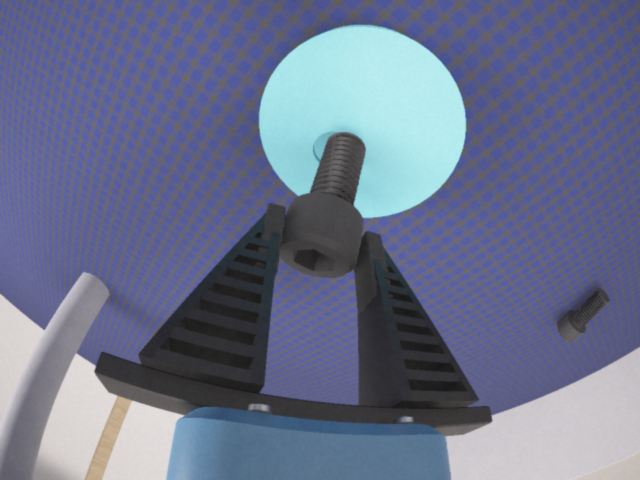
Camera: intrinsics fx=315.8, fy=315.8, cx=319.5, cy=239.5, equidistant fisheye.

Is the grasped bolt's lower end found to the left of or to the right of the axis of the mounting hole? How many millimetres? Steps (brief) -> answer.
Leading end at x=346, y=146, mounting hole at x=333, y=150
Gap along the axis ≈ 5.4 mm
Pushed straight in, it lands at x=347, y=142
Its miss has a component of 12.1 px right
Scale that way ≈ 1.98 px/mm
Offset = 12.1 / 1.98 = 6.1 mm
Answer: 6.1 mm right
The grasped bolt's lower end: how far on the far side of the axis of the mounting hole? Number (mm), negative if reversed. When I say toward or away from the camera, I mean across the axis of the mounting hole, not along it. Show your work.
Leading end at x=346, y=146, mounting hole at x=333, y=150
Gap along the axis ≈ 5.4 mm
Pushed straight in, it lands at x=347, y=142
Its miss has a component of 10.7 px to the near side
Scale that way ≈ 1.78 px/mm
Offset = 10.7 / 1.78 = 6.0 mm
Answer: -6.0
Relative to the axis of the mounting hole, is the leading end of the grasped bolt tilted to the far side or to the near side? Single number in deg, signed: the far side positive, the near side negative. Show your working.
If it were straight, the grasped bolt would be seen about 24° from end-on
It's seen about 42° from end-on
Its back end leans 42 - 24 = 18° to the far side, so its leading end points to the near side
Answer: -18
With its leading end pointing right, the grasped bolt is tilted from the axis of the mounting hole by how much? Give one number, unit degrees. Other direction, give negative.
4
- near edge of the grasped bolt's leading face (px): x=349, y=132
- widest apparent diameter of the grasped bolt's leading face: 37 px
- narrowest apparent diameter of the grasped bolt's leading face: 27 px
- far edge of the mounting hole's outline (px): x=329, y=168
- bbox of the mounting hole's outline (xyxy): [313, 131, 353, 168]
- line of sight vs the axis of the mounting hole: 25°
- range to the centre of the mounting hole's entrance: 16.3 cm
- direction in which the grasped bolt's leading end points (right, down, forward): [0.24, -0.83, 0.51]
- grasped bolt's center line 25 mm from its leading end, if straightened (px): x=342, y=170
